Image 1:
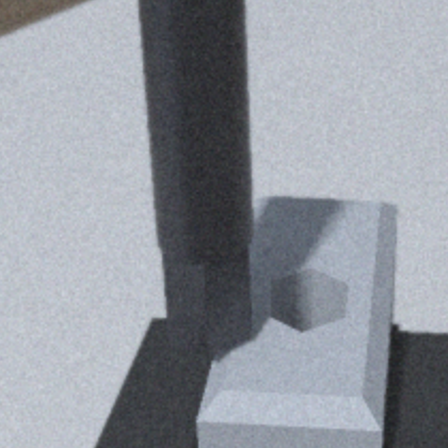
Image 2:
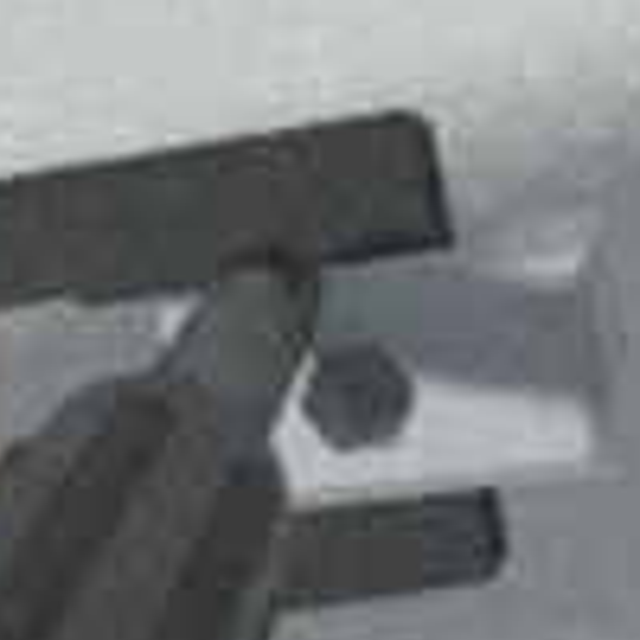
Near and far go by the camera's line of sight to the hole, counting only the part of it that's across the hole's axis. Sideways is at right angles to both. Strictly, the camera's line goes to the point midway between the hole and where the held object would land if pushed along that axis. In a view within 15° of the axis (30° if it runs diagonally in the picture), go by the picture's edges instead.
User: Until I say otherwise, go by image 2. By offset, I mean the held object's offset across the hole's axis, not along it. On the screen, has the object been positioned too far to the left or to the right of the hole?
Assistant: It has been positioned too far to the left.
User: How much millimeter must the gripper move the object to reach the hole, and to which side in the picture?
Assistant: 8.7 mm to the right
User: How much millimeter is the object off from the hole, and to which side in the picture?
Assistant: 8.7 mm to the left
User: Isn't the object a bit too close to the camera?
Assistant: Yes
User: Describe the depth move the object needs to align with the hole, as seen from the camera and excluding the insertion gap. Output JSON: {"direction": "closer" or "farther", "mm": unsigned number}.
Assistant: {"direction": "farther", "mm": 3.0}
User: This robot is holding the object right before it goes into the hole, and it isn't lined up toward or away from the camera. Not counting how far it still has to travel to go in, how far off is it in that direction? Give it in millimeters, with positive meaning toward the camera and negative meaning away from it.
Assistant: +3.0 mm
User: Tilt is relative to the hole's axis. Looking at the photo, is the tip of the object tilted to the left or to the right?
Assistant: To the left.
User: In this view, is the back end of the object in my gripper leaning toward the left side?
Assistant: No
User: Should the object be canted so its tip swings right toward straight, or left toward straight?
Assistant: Right
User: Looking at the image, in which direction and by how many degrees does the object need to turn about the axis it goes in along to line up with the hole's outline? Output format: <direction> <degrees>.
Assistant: clockwise 9
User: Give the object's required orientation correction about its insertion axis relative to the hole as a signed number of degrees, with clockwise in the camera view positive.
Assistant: 9°
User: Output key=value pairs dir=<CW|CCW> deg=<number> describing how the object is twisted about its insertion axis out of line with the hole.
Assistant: dir=CCW deg=9
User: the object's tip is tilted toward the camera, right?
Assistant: no
